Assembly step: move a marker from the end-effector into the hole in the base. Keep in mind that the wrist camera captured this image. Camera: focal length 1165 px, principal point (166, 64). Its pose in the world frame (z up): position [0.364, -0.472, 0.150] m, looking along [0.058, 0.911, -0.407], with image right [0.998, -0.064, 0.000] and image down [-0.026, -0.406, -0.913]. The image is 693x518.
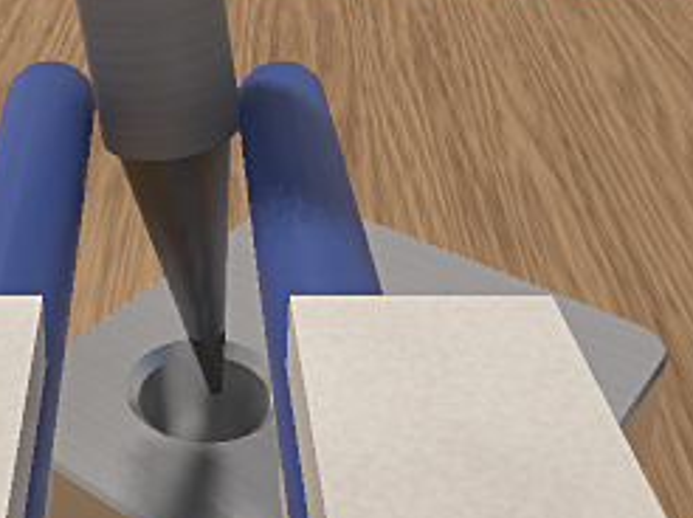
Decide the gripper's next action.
Tilt the marker's top 9° right and 3° toward the camera, pivoting on its lower end. Move the marker 1.7 mm left and 3.8 mm away from the camera. Then slide it straight in.

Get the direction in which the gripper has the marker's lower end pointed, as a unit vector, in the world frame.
[0.15, -0.07, -0.99]

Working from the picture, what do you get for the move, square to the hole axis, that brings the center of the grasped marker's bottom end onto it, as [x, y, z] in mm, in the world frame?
[-1.3, 4.0, 0.0]

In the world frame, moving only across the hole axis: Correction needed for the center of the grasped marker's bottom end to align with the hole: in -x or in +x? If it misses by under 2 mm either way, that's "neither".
neither

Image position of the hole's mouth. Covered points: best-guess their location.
(204, 387)

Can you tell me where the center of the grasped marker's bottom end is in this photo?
(216, 390)

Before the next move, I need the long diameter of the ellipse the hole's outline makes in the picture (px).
133 px

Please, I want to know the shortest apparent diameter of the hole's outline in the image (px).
88 px

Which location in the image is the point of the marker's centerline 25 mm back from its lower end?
(190, 237)

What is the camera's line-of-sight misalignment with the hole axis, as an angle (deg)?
50°

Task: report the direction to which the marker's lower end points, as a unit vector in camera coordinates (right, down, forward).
[0.15, 0.93, 0.34]

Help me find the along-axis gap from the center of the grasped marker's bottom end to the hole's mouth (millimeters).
2.7 mm

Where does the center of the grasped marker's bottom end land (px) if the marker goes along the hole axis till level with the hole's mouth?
(215, 405)

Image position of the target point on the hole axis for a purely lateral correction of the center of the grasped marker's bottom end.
(204, 372)
